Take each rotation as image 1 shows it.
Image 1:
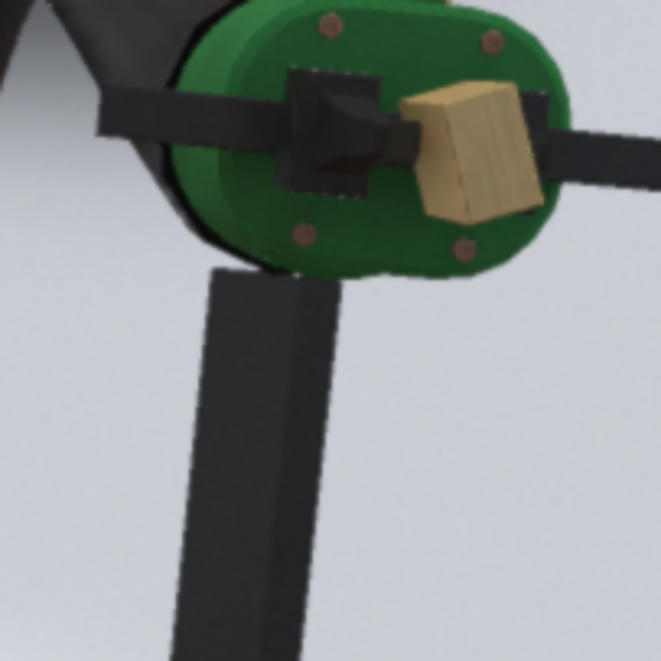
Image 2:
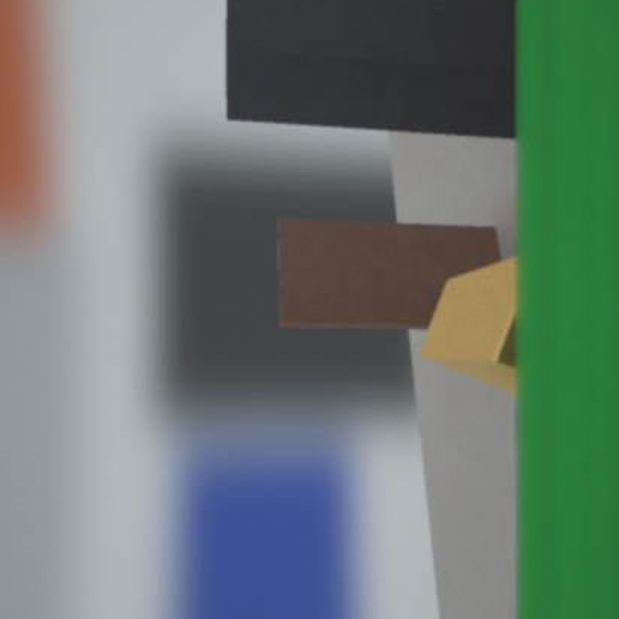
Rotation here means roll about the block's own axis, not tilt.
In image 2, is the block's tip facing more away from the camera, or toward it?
away
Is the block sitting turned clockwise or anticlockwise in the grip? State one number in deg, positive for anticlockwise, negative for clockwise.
21.6
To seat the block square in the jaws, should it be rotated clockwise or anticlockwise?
clockwise
